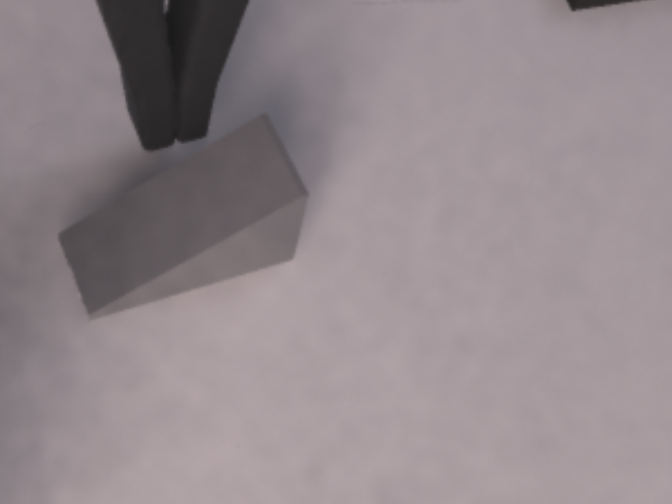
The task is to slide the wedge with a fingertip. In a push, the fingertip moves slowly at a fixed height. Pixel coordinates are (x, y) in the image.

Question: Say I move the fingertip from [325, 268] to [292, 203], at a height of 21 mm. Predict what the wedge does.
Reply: It slides, and turns counterclockwise by about 20° (seen from above).

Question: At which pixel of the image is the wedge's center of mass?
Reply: [204, 220]
